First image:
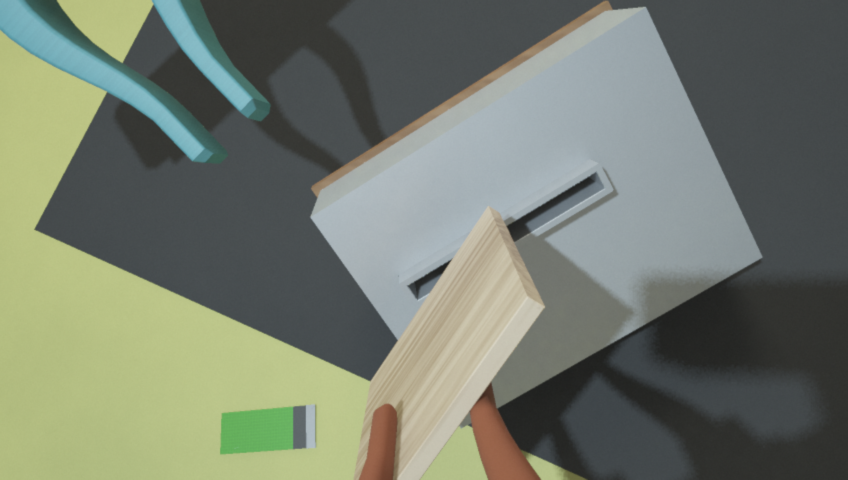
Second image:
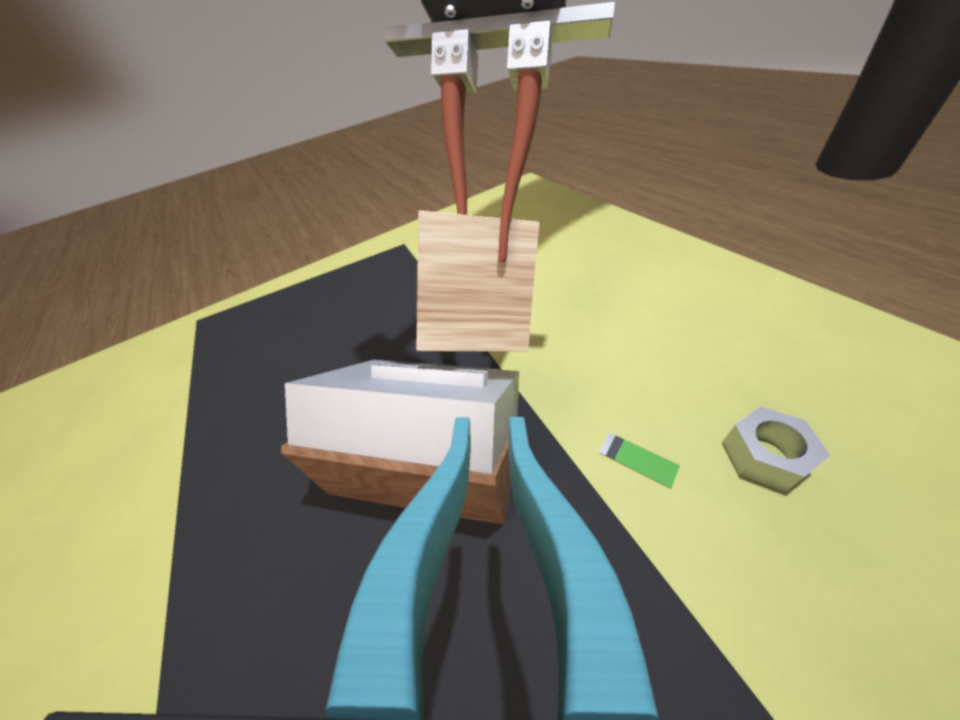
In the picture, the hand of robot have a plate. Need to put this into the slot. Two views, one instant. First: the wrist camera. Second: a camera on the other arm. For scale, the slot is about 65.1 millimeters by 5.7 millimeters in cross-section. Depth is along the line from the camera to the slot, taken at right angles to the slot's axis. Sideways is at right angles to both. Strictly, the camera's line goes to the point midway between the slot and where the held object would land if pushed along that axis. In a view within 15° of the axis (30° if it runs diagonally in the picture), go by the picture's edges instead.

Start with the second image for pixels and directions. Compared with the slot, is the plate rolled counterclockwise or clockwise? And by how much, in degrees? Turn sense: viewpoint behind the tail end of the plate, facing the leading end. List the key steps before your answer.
Across its leading end, its midline runs from (416, 349) to (527, 350)
Matched to the slot, that would run from (421, 345) to (530, 356)
So it's rolled about 26° counterclockwise
So: 26° counterclockwise
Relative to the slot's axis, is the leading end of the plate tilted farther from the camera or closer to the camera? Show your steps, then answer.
If it were straight, the plate would be seen about 83° from end-on
It's seen about 78° from end-on
Its tail end leans 83 - 78 = 5° closer to the camera, so its leading end points farther from the camera
So: farther
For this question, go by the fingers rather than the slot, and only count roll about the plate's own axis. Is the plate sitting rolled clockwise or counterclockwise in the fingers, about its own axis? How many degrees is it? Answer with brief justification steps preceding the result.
Across its leading end, its midline runs from (416, 349) to (527, 350)
Square in the fingers, that would run from (421, 345) to (530, 356)
So it's rolled about 26° counterclockwise
So: 26° counterclockwise
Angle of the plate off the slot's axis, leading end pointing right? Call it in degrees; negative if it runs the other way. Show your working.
Leading end at (473, 350)
50 mm back along its center line: (478, 257)
If it were straight, that would be at (476, 258)
The difference has a component of 1.4 px right
At about 1.87 px/mm, that's 1.4 / 1.87 = 0.7 mm
Its tail end leans asin(0.7 / 50) = 1° that way, so its leading end points left
So: -1
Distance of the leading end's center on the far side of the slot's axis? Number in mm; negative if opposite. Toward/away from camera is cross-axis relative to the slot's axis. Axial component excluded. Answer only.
-8.0
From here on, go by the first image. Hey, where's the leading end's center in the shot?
(432, 300)
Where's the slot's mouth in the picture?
(505, 237)
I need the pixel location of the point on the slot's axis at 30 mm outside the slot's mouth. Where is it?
(527, 273)
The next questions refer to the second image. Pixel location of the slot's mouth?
(428, 368)
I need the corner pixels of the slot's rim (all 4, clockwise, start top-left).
(375, 364), (380, 363), (484, 371), (481, 373)
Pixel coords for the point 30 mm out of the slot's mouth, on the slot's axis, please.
(429, 316)
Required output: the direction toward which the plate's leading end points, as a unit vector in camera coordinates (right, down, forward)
[-0.05, 0.97, 0.23]
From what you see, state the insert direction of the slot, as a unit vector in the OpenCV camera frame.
[-0.03, 0.99, 0.15]
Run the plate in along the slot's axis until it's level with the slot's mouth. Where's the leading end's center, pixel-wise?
(473, 371)
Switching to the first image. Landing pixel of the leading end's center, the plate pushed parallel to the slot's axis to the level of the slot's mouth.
(429, 284)
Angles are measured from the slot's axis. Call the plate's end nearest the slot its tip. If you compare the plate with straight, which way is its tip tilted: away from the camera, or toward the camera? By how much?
Away from the camera, 4 degrees
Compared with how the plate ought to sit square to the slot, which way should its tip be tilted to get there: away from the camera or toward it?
Toward it
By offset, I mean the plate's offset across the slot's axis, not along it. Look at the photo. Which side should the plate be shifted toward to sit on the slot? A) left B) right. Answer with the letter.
B
